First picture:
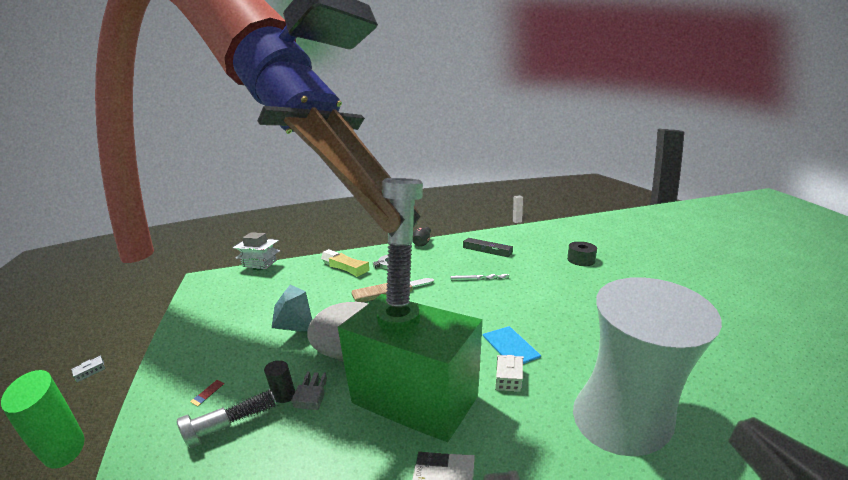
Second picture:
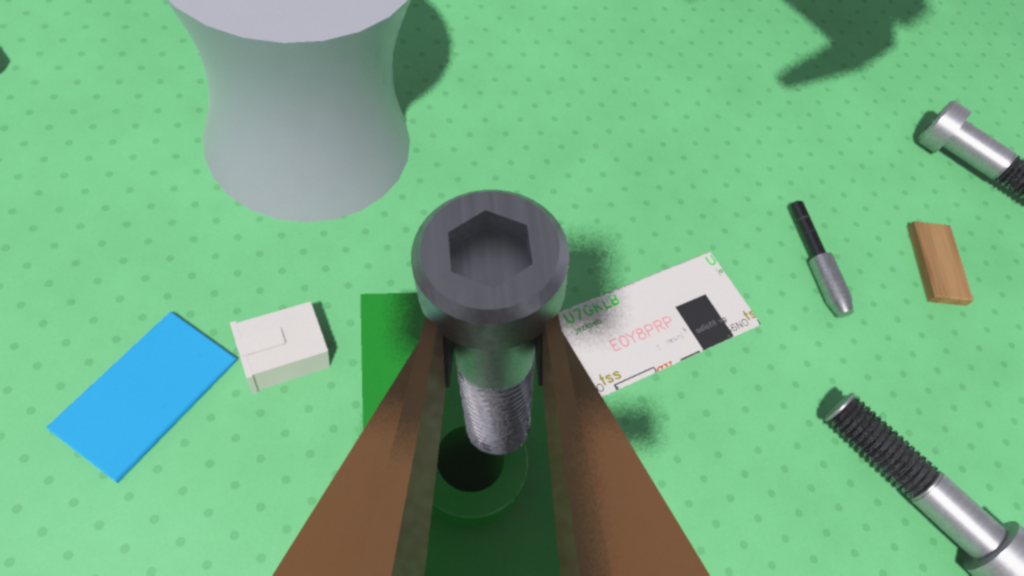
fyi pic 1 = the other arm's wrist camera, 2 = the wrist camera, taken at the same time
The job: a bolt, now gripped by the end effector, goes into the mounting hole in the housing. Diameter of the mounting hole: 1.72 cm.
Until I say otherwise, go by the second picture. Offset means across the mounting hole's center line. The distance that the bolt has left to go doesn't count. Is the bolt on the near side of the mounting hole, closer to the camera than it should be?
No

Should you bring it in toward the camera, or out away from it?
In toward the camera

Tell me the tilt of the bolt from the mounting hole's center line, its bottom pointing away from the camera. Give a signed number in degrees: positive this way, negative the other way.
3.1

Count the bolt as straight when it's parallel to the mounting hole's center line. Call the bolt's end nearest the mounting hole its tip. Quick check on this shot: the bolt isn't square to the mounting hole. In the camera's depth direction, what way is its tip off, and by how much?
Away from the camera, 3.1°

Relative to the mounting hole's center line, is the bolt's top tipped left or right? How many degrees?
left, 8.3°

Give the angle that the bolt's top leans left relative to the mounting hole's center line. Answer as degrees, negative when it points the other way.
8.3
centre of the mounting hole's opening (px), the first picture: [398, 310]
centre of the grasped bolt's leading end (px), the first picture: [397, 302]
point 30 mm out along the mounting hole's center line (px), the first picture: [395, 271]
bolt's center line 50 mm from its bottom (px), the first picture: [400, 227]
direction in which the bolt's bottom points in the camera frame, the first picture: [-0.05, 0.97, 0.23]
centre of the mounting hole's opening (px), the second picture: [470, 458]
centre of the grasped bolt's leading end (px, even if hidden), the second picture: [498, 424]
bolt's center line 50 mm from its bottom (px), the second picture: [494, 334]
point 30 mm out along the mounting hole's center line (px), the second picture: [484, 416]
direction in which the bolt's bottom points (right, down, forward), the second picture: [0.00, 0.49, 0.87]
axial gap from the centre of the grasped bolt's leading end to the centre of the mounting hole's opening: 11 mm
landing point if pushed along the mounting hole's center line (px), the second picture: [492, 439]
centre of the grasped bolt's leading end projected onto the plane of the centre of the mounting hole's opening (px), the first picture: [398, 316]

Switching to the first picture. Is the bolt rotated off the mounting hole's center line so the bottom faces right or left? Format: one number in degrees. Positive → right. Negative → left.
-5.6
